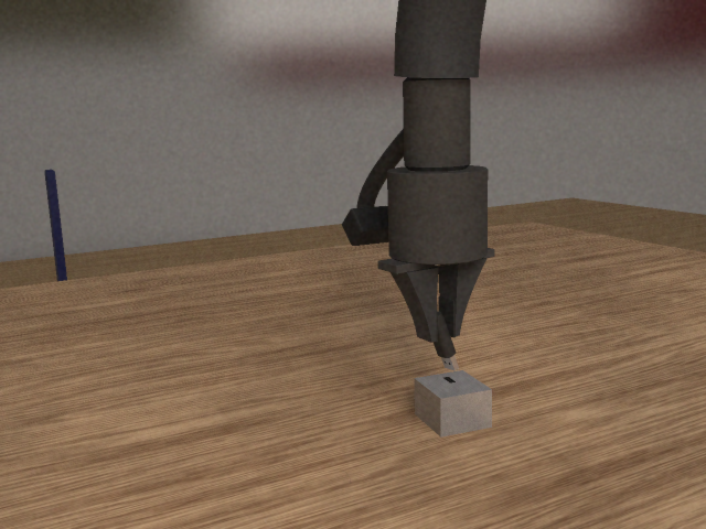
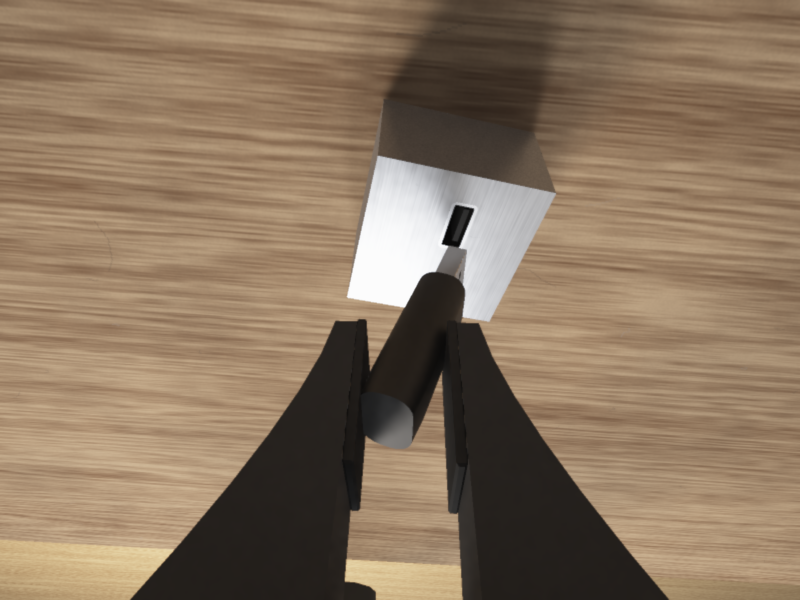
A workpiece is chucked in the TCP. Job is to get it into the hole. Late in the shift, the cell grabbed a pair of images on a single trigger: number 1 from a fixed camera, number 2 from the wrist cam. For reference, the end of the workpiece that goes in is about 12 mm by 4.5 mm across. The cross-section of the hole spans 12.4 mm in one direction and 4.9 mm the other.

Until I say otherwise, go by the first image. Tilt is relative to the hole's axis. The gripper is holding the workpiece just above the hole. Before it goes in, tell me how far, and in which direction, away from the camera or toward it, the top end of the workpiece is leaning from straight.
8 degrees, toward the camera

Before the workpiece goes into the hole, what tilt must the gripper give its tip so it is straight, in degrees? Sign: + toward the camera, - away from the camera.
+8°

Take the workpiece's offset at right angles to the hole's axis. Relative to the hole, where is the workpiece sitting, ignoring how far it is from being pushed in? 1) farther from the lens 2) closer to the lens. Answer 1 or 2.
2

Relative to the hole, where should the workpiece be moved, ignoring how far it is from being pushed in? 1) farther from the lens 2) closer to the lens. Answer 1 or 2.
1

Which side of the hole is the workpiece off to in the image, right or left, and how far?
Right, 2.0 mm

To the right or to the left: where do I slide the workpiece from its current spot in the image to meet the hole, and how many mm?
To the left, 2.0 mm

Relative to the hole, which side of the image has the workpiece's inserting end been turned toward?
Right

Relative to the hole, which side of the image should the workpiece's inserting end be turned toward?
Left

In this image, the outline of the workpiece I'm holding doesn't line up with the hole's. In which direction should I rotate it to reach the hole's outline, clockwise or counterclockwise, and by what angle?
Clockwise, 13°.
